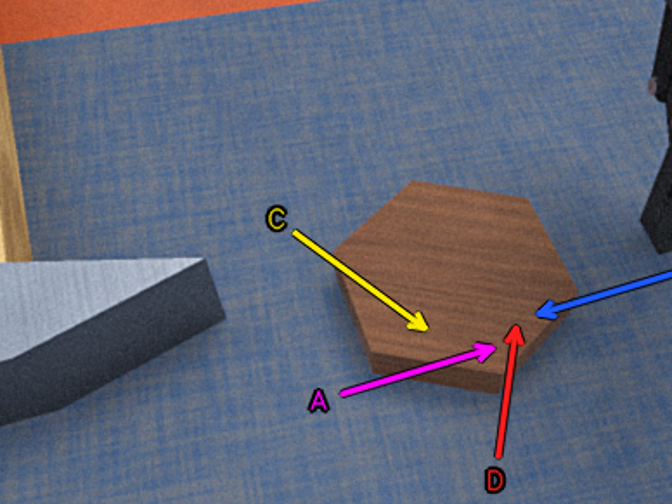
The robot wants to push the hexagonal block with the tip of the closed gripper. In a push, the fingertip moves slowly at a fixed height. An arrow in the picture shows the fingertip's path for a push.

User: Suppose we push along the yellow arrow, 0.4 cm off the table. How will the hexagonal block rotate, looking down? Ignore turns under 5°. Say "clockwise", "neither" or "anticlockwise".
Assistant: anticlockwise
